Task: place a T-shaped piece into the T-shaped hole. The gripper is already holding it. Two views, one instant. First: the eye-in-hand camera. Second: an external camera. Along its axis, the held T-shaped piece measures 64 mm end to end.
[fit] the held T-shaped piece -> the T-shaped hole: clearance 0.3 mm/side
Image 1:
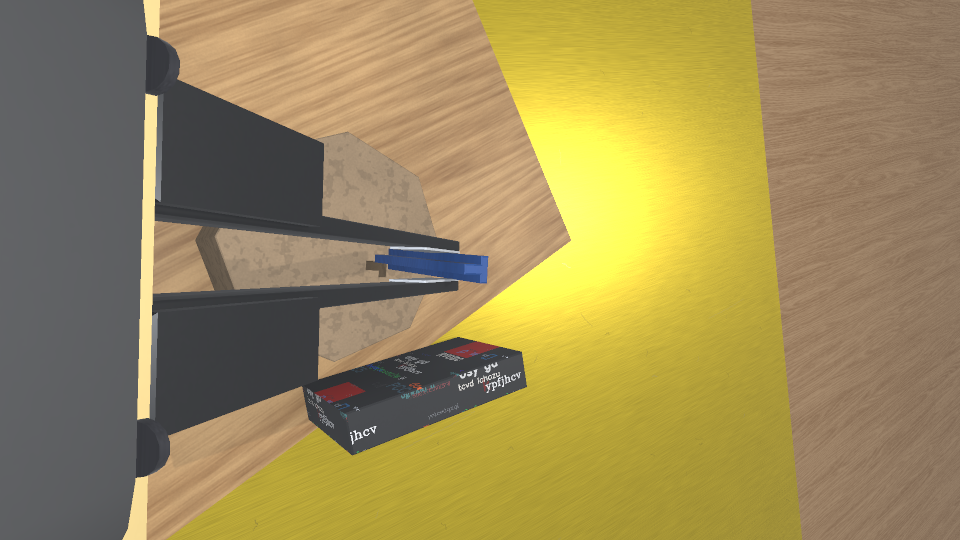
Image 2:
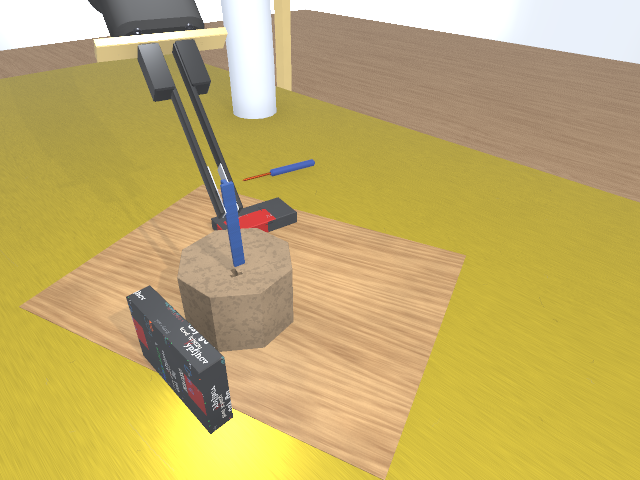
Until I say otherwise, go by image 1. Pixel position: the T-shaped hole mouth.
(376, 265)

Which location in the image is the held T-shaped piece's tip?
(384, 258)

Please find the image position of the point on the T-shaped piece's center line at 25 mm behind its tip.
(414, 262)

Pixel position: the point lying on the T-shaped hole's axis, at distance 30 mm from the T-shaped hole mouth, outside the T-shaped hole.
(411, 267)

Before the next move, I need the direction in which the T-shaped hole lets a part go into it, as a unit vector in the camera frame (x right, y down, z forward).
[-0.55, -0.02, 0.83]

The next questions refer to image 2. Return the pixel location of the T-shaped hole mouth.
(234, 272)

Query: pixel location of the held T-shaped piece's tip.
(237, 262)

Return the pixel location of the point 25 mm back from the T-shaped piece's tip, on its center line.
(233, 233)

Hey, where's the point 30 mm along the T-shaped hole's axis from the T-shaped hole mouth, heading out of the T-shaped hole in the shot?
(231, 237)

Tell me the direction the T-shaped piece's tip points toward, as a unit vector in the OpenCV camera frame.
[0.02, 0.81, 0.58]

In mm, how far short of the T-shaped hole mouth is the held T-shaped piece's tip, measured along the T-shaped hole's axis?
7 mm

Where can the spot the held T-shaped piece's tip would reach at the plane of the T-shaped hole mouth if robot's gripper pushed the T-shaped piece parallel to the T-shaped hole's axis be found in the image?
(238, 270)

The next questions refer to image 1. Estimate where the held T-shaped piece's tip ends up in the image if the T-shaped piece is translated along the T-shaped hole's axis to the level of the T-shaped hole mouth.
(376, 258)

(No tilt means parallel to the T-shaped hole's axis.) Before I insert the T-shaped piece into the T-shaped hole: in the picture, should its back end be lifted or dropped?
Lifted

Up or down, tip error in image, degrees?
Up 3°
